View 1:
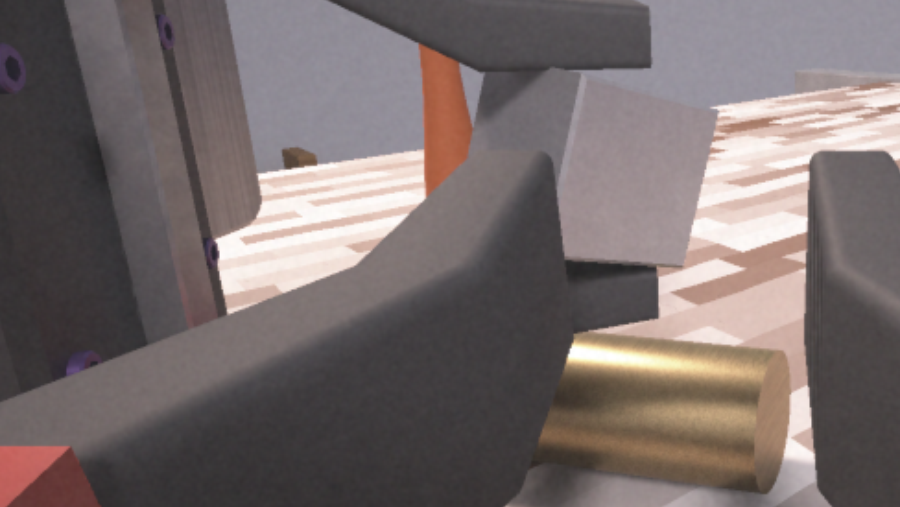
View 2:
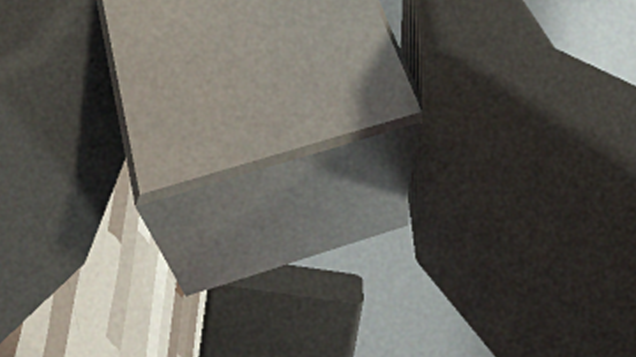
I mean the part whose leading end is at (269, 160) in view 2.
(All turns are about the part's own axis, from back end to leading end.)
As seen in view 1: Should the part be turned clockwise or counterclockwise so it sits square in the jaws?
Counterclockwise
